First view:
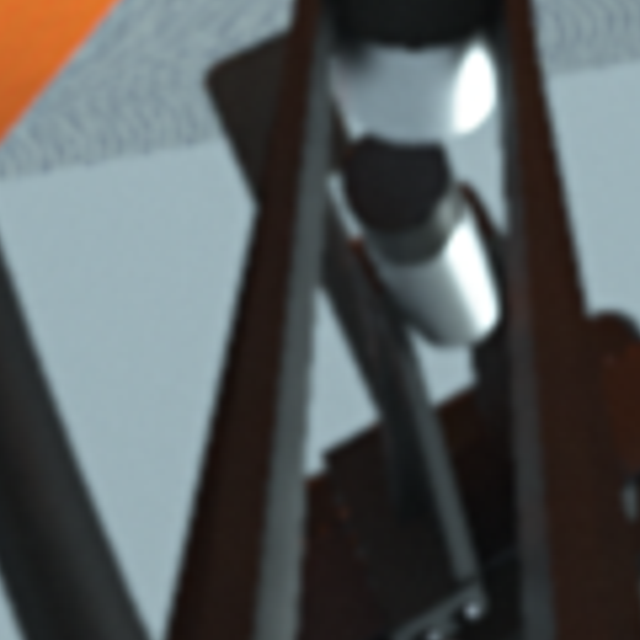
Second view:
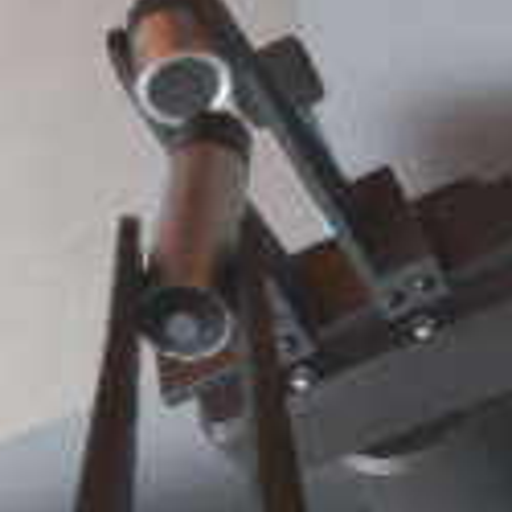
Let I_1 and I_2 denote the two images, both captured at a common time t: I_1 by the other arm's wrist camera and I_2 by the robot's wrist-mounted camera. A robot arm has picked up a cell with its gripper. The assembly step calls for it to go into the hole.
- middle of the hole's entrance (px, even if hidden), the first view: [415, 80]
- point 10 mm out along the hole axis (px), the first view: [415, 136]
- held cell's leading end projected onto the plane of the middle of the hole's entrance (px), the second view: [200, 88]
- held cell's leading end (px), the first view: [394, 174]
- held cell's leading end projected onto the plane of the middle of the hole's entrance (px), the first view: [392, 89]
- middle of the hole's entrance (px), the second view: [186, 90]
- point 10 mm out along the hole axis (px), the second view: [194, 123]
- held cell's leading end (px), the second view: [214, 140]

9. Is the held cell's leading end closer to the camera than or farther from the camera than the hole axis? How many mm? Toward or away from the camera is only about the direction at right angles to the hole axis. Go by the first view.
closer, 1.3 mm

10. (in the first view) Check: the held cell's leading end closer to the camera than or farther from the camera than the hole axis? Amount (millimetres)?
closer, 1.3 mm

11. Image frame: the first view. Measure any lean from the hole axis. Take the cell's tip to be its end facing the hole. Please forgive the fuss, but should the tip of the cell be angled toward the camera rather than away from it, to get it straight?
No

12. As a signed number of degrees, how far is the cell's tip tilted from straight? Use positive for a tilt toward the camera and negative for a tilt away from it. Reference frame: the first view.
+16°
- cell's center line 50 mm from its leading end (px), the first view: [450, 299]

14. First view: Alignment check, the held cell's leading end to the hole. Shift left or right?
right

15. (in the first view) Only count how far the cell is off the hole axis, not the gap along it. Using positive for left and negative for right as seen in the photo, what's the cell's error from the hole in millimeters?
+2.7 mm
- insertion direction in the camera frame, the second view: [-0.16, -0.60, 0.78]
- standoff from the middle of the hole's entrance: 15.4 mm
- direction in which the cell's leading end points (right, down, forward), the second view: [0.11, -0.45, 0.89]
